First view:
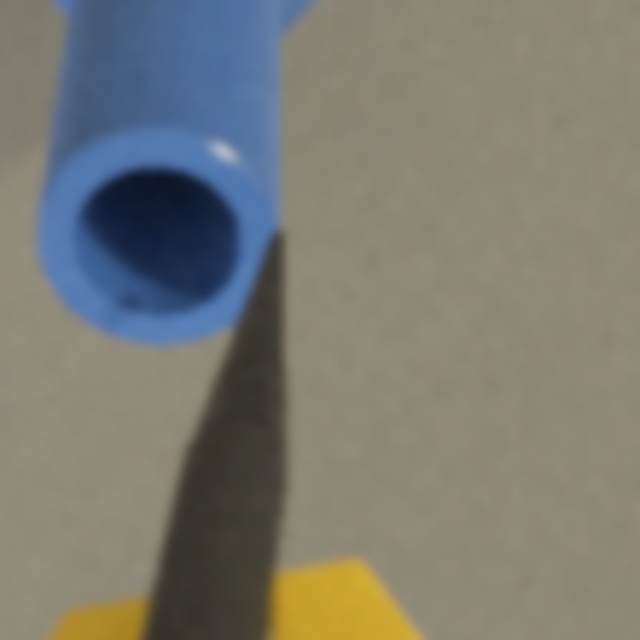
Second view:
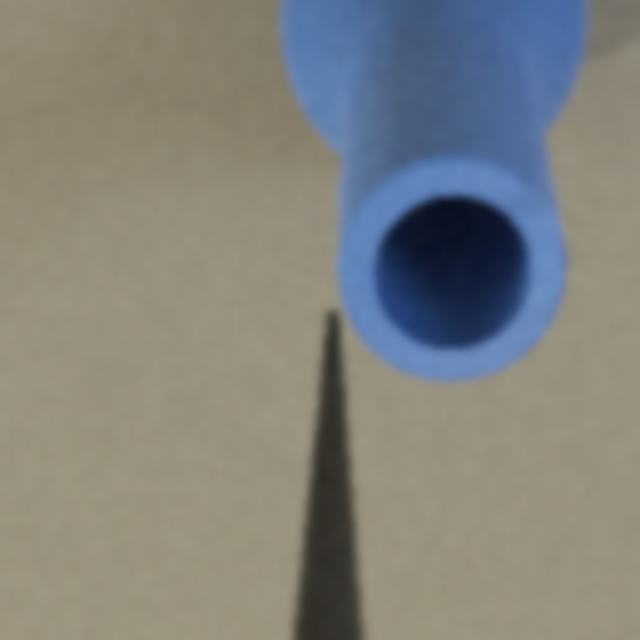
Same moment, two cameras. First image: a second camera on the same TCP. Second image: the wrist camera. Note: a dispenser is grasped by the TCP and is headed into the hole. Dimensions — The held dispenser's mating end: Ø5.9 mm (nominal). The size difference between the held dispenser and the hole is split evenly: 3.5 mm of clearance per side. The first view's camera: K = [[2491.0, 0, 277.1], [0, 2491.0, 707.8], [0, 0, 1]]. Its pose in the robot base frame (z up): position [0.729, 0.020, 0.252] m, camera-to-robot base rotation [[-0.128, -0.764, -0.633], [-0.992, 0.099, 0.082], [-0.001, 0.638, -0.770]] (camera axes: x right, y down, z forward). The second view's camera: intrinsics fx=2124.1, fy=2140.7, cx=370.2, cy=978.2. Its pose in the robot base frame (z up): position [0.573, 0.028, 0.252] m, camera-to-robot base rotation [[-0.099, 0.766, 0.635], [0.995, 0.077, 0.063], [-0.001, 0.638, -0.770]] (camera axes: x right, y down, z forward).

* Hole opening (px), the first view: (157, 242)
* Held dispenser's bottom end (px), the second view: (333, 315)
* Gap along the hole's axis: 5 mm
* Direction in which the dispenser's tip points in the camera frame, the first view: [0.05, -0.46, 0.89]
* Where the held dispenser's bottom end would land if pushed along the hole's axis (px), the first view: (277, 203)
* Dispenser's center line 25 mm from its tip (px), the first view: (256, 350)
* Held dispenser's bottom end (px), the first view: (277, 238)

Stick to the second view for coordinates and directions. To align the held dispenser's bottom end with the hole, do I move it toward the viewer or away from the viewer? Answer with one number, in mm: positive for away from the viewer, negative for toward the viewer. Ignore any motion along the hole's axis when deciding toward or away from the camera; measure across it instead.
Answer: -1

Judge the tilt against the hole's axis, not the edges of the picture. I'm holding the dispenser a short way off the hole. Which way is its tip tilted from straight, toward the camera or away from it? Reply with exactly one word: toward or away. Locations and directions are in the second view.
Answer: toward

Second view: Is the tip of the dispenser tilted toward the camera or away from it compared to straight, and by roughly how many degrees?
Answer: Toward the camera, 12.8°
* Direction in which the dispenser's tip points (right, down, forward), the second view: [0.00, -0.79, 0.61]
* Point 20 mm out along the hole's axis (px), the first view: (147, 385)
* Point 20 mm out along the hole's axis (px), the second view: (460, 380)
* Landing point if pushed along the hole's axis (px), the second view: (334, 288)

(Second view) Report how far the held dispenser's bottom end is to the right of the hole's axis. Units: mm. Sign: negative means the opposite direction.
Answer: -10

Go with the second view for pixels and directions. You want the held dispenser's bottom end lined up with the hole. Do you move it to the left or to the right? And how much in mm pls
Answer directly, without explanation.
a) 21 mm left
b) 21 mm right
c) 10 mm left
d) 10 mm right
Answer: d
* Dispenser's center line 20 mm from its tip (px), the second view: (330, 481)
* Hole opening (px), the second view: (452, 274)
